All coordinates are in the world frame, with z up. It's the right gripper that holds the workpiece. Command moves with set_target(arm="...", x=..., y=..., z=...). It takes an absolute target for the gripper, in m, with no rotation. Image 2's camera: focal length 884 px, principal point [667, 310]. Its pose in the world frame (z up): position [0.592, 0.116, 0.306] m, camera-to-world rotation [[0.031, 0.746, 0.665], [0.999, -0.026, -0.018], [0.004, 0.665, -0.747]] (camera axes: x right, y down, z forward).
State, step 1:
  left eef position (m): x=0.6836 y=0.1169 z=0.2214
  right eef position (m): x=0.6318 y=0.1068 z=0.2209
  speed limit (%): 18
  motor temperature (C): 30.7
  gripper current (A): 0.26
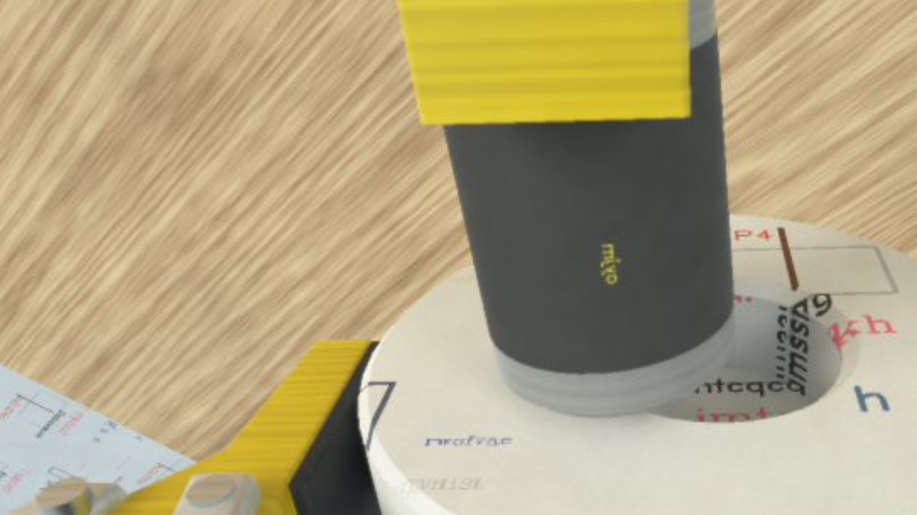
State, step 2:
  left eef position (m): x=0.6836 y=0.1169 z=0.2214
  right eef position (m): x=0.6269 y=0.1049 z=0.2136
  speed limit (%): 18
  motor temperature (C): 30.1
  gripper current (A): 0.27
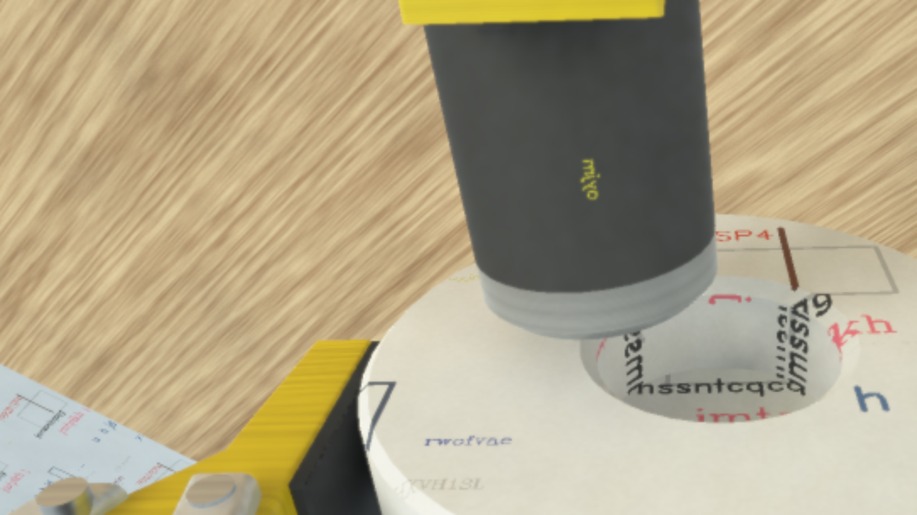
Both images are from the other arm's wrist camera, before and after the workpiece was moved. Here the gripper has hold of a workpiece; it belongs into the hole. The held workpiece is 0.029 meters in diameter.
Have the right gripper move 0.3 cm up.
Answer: set_target(arm="right", x=0.6269, y=0.1049, z=0.2166)

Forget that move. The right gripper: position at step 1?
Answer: x=0.6318 y=0.1068 z=0.2209
